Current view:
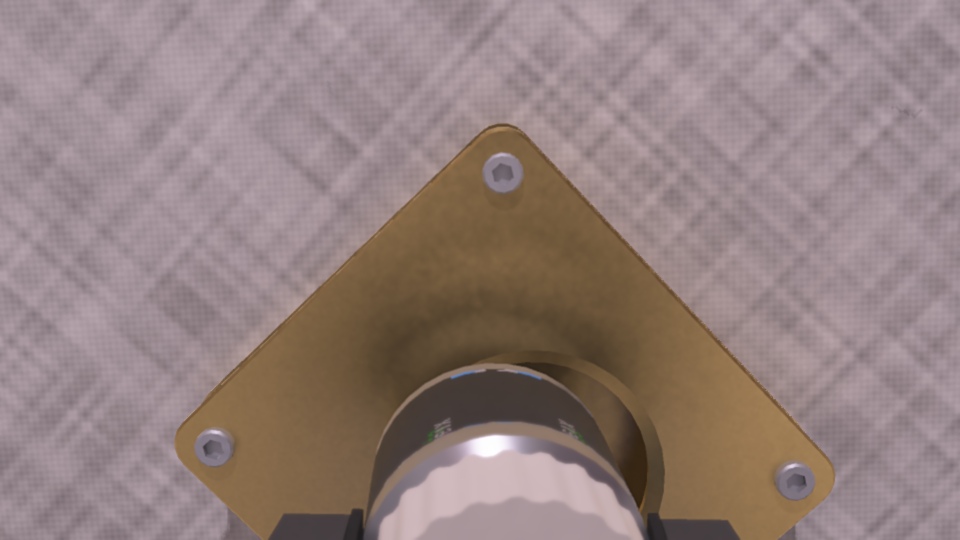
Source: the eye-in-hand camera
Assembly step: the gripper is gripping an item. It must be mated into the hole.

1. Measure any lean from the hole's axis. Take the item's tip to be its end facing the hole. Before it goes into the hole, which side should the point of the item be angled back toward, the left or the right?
It should be angled back toward the right.

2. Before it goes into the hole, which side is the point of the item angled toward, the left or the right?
It's angled toward the left.

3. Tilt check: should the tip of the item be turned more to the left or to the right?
right

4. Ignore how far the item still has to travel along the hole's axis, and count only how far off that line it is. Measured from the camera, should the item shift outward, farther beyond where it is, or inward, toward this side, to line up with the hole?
Outward

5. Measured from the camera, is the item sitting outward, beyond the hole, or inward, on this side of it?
Inward

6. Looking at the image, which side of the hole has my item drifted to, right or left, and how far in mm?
Left, 5.6 mm

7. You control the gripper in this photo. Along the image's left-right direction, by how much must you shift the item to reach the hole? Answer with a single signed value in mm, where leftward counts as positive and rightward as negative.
-5.6 mm
